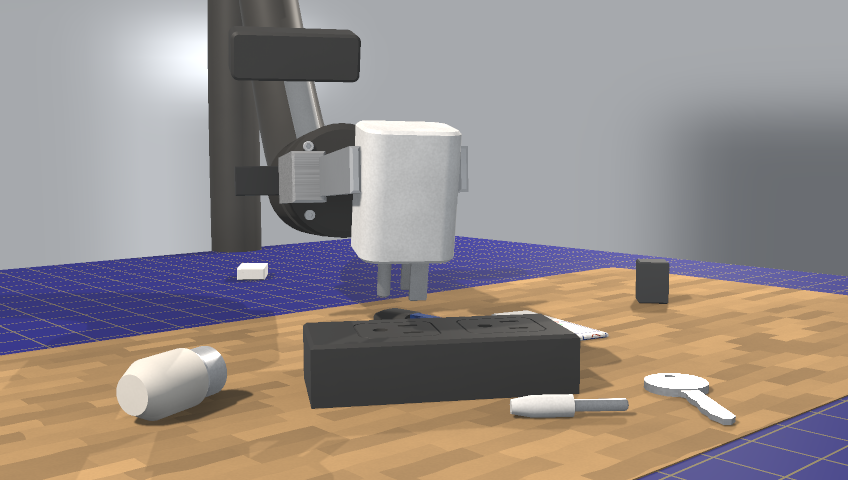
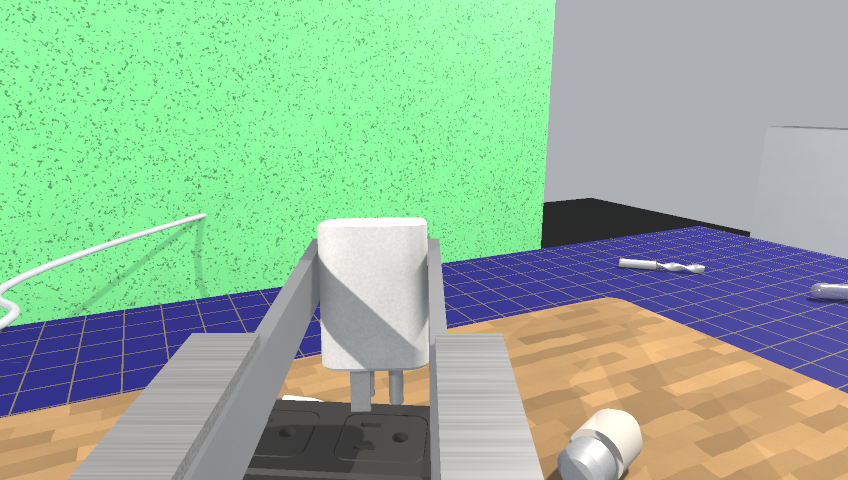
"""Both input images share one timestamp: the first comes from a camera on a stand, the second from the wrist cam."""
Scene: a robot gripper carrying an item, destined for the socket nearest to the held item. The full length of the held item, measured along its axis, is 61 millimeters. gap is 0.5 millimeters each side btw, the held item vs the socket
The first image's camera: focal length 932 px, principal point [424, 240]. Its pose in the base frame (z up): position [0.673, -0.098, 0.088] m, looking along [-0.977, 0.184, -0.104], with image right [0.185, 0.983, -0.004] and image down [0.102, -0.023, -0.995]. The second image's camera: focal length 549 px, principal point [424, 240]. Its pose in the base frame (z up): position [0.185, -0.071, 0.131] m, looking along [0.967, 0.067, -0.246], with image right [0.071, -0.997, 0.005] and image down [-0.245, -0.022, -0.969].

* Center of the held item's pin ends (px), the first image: [399, 295]
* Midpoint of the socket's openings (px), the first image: [396, 329]
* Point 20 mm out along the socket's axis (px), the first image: [396, 274]
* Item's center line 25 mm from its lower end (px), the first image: [402, 227]
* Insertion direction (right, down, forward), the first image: [0.00, 0.99, 0.10]
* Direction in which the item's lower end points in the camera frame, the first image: [-0.06, 0.97, 0.24]
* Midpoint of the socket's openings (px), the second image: [382, 436]
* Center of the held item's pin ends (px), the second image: [378, 403]
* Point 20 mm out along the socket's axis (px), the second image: [381, 382]
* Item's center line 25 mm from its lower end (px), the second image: [376, 329]
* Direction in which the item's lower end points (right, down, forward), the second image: [0.02, 1.00, 0.09]
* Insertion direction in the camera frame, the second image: [0.00, 0.97, 0.25]
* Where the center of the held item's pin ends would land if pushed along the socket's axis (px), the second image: [379, 436]
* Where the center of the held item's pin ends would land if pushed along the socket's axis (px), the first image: [399, 329]

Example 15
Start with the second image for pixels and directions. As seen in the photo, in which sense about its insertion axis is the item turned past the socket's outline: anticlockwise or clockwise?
anticlockwise

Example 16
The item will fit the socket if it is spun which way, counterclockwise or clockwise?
clockwise

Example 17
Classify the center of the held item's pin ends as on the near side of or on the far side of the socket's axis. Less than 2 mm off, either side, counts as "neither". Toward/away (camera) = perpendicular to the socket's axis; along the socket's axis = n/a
neither

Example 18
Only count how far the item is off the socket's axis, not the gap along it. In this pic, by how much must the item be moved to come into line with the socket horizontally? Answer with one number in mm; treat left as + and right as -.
-1.1 mm

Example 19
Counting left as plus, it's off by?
1.1 mm

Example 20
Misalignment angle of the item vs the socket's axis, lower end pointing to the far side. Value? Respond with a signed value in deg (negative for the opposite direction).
-9

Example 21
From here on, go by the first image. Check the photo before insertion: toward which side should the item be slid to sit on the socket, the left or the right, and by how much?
The left, 1.1 mm

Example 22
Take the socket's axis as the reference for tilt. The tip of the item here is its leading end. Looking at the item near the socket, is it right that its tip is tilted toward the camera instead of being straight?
No

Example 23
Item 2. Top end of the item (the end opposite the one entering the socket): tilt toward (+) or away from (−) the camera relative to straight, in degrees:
8°
